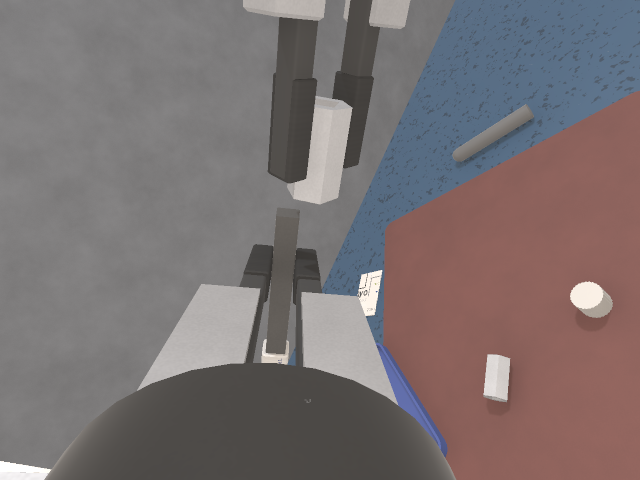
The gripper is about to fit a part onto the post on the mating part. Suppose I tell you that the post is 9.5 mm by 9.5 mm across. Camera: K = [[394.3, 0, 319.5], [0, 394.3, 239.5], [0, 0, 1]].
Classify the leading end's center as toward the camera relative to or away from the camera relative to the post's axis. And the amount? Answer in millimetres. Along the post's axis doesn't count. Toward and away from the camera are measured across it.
away, 1 mm

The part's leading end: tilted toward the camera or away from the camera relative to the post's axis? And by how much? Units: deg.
away, 5 deg

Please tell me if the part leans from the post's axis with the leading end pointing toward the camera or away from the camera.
away

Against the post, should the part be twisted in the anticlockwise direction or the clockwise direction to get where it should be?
anticlockwise

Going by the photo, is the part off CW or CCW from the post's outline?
It's off 14° CW.
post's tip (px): (288, 212)
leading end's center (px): (312, 193)
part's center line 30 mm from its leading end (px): (321, 118)
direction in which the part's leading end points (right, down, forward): [-0.12, 0.85, 0.51]
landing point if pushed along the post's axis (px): (309, 214)
